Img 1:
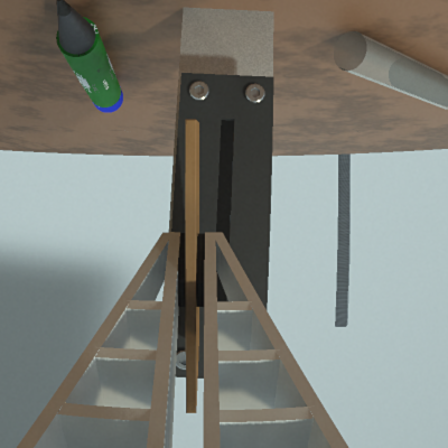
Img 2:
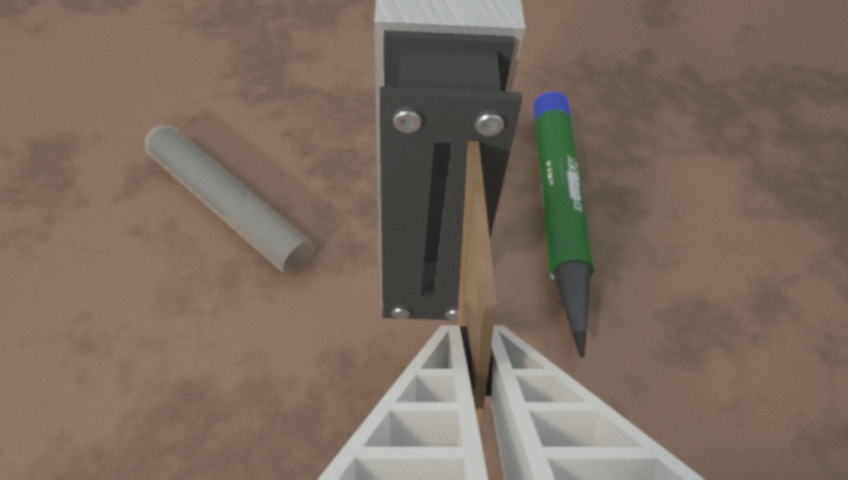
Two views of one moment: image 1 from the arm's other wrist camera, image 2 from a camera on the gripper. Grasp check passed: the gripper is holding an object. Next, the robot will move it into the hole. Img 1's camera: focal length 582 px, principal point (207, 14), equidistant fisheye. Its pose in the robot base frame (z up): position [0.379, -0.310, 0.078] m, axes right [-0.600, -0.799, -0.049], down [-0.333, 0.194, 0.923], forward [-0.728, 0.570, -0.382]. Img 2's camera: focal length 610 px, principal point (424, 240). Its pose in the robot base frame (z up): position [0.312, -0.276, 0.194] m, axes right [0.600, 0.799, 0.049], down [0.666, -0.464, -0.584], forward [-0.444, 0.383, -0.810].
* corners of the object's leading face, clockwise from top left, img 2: (468, 142), (478, 142), (464, 327), (457, 327)
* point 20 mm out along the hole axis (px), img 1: (225, 225)
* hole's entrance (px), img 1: (223, 227)
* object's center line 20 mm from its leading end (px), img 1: (193, 250)
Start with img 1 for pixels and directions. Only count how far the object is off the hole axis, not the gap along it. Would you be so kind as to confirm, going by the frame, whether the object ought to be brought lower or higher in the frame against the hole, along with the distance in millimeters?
Higher, 2 mm
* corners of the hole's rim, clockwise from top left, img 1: (221, 118), (234, 118), (224, 338), (210, 337)
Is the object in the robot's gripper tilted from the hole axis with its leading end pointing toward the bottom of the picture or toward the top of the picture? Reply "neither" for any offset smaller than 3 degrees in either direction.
up
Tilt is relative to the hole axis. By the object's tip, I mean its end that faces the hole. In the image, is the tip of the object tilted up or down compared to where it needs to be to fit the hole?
up
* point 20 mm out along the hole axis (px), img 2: (434, 304)
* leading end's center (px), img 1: (195, 235)
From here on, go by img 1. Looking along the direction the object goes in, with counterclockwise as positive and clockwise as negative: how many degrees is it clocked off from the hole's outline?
3°
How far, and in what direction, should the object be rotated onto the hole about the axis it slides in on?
3 degrees clockwise
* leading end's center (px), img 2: (466, 247)
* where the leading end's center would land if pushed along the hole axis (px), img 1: (195, 235)
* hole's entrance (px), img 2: (434, 233)
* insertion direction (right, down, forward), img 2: [0.01, -0.81, 0.58]
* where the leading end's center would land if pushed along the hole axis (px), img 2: (465, 227)
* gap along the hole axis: 6 mm
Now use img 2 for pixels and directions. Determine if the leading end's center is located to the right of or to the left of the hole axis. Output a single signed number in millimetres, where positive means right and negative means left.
+8
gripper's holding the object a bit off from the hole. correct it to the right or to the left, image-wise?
to the left
